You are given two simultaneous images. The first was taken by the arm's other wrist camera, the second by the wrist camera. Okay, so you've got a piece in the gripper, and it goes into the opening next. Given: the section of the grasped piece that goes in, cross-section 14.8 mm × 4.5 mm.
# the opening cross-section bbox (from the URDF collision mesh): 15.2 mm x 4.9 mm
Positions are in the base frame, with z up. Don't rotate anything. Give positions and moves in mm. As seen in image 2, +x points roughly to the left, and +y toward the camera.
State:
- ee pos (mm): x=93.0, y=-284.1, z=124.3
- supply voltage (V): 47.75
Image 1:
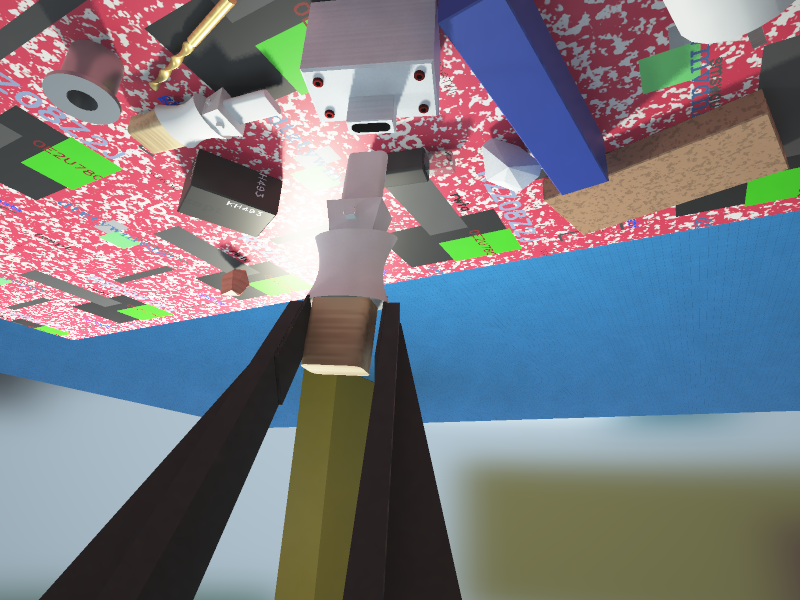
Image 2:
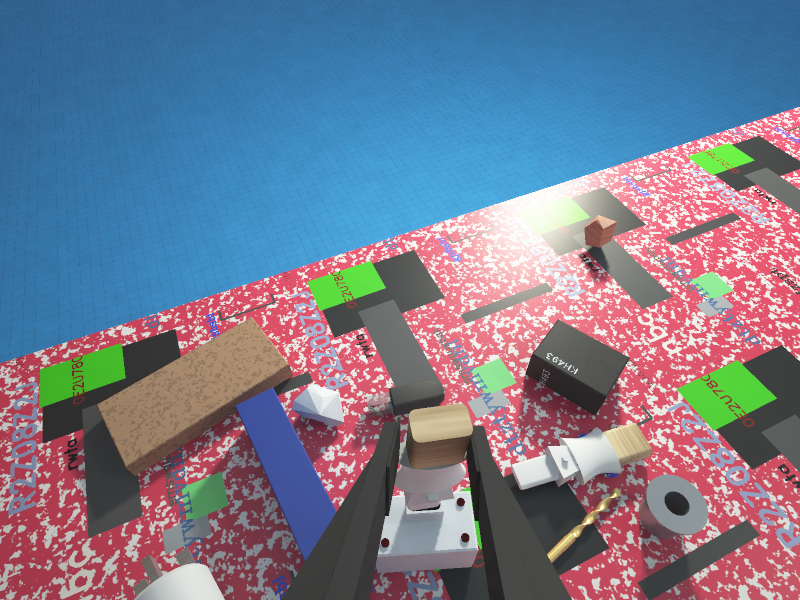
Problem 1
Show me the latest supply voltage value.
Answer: 47.75 V
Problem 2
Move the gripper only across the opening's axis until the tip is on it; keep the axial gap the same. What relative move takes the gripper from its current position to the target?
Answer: x=-1.2, y=-4.6, z=0.0
